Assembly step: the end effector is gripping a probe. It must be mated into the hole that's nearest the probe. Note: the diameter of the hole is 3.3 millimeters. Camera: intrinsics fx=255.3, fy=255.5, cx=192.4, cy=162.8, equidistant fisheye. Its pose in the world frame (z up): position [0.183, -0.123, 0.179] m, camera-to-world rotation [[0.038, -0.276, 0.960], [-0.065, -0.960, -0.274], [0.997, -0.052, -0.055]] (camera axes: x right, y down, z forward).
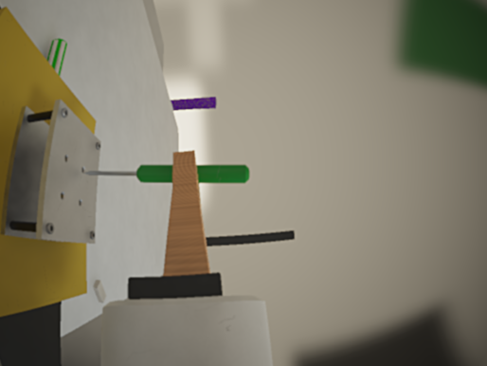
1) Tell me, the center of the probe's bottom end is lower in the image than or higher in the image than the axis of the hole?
Lower

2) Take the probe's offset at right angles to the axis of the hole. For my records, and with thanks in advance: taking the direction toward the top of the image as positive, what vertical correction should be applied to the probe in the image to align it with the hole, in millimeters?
+2.0 mm
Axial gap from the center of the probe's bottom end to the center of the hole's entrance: 1.2 mm
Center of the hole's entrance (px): [83, 169]
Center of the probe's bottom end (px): [84, 173]

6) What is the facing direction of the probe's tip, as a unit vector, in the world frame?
[0.09, 0.03, -1.00]

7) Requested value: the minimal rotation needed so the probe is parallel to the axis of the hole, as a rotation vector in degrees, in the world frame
[-1, 5, 0]
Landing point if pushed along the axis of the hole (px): [82, 173]
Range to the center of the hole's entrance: 16.1 cm
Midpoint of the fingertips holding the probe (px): [186, 165]

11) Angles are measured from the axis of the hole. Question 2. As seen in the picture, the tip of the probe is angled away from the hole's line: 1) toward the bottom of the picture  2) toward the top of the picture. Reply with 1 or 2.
2

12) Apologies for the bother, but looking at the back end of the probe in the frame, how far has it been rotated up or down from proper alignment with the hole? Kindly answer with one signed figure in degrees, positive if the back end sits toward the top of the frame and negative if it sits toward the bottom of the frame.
-3°
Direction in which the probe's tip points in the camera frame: [-0.99, 0.00, 0.13]

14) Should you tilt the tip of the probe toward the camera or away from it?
toward

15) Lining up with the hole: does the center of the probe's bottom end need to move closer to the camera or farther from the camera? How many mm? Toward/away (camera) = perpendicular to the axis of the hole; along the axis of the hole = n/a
Farther, 1.7 mm

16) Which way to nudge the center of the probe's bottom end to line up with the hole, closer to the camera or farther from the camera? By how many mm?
Farther, 1.7 mm
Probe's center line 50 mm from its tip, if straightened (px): [164, 169]
